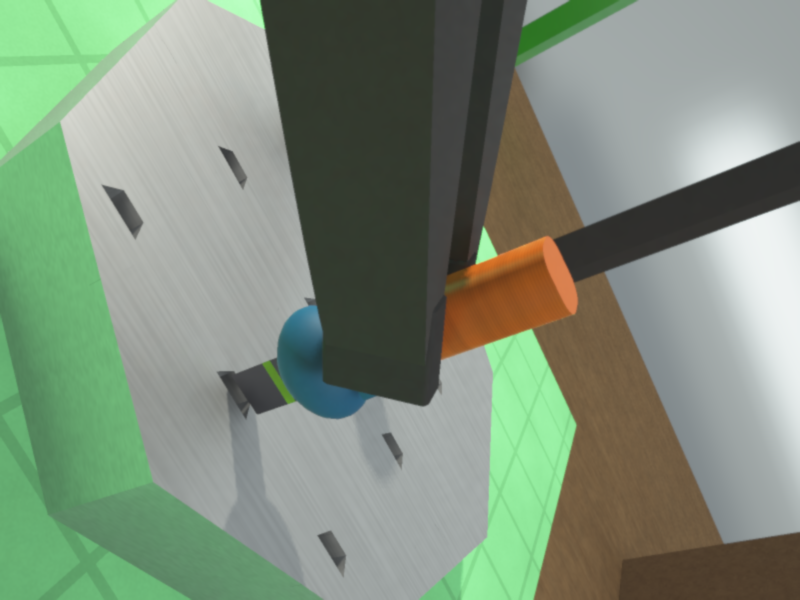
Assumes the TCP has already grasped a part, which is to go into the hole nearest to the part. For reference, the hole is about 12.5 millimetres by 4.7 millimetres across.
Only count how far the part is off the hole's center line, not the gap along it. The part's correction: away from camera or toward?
Toward the camera.
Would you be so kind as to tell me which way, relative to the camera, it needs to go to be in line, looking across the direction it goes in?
Toward the camera
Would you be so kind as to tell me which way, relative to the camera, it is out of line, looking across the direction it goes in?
Away from the camera
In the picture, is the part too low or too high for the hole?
It's too low in the picture.
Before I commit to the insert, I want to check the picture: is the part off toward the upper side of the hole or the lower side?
It's off toward the lower side in the picture.
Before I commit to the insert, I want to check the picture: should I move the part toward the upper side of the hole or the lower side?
Move it toward the upper side in the picture.
